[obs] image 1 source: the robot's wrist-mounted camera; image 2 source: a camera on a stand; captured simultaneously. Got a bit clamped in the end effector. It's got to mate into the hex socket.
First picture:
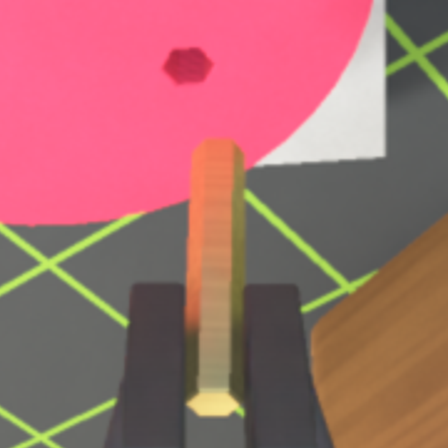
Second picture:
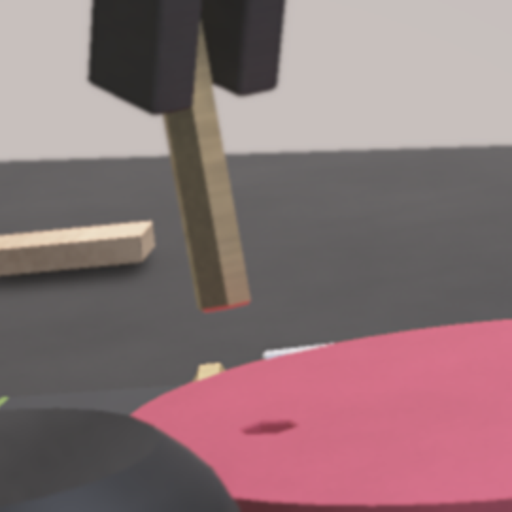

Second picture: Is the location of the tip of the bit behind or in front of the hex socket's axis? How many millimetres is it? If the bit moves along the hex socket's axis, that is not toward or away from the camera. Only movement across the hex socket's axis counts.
1.7 mm in front

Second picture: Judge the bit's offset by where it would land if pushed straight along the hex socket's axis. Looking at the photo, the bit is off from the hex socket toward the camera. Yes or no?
Yes

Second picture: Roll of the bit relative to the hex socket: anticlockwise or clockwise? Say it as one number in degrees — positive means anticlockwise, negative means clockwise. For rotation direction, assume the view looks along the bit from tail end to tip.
-6

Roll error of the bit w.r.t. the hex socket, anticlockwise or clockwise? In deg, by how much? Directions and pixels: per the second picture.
6° clockwise

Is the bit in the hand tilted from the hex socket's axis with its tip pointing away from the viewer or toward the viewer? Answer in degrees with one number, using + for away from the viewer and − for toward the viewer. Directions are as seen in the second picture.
-6

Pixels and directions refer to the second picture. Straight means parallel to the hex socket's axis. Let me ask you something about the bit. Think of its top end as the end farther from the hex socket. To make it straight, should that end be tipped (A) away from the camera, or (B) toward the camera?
B

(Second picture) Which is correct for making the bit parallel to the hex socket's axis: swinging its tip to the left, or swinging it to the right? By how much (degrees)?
4° left
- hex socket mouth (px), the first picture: (188, 67)
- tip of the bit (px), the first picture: (218, 151)
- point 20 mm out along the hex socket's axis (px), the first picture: (186, 178)
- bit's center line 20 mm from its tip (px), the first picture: (215, 291)
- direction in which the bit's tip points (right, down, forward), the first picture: [0.04, -0.81, 0.59]
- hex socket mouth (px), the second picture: (268, 427)
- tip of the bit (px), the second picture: (224, 307)
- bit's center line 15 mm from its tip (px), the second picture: (200, 173)
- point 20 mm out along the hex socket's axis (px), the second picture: (249, 253)
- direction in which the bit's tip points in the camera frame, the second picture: [0.18, 0.96, 0.20]
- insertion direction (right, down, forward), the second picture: [0.12, 0.94, 0.31]
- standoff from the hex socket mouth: 14.5 mm
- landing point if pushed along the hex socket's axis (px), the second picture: (238, 434)
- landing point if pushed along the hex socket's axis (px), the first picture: (218, 72)

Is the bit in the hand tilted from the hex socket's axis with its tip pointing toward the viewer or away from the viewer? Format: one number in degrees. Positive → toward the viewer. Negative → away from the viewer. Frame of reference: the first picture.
8

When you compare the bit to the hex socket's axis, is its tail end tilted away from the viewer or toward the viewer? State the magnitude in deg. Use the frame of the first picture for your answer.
8° away
